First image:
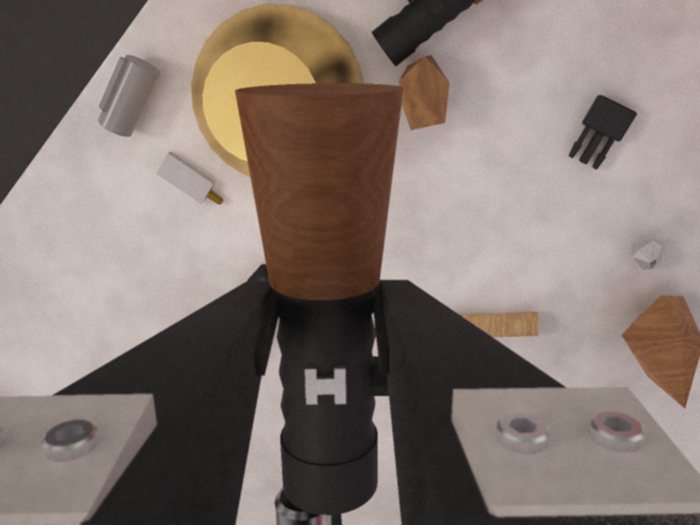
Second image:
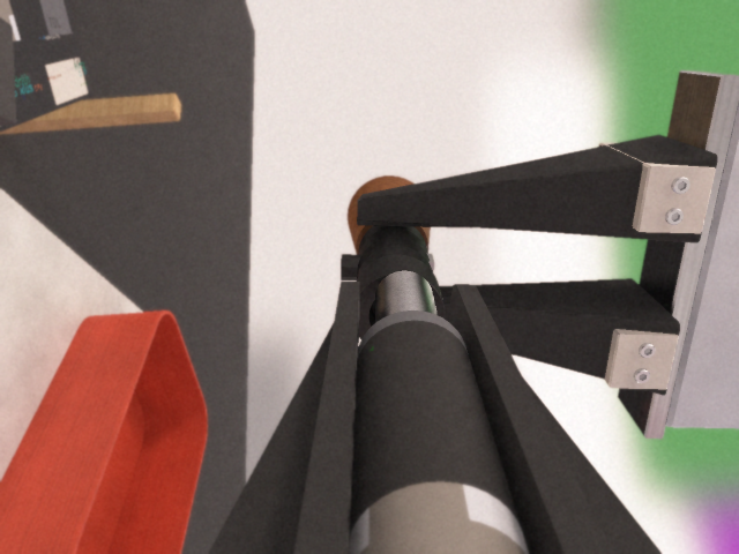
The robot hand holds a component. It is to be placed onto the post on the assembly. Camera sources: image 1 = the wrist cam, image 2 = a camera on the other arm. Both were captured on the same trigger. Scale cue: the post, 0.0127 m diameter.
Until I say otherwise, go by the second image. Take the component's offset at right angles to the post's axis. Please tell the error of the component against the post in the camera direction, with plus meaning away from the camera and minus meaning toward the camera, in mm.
+6.2 mm
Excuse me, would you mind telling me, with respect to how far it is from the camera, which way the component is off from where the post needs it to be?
Too far from the camera
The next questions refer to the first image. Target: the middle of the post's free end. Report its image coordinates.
(302, 495)
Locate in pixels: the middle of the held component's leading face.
(330, 481)
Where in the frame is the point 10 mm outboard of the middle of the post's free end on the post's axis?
(300, 458)
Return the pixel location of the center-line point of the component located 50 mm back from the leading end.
(324, 274)
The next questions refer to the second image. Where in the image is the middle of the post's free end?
(403, 295)
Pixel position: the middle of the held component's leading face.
(398, 316)
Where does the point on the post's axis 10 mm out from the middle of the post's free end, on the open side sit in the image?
(401, 279)
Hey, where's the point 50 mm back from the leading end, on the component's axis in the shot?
(392, 248)
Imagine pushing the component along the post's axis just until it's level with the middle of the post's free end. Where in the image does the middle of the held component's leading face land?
(399, 321)
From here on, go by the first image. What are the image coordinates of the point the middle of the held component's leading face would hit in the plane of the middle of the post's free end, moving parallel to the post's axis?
(330, 492)
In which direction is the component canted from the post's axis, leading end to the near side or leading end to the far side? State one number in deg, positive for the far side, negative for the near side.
0.0
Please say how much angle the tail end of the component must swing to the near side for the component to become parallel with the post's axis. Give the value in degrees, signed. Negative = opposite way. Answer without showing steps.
0.0
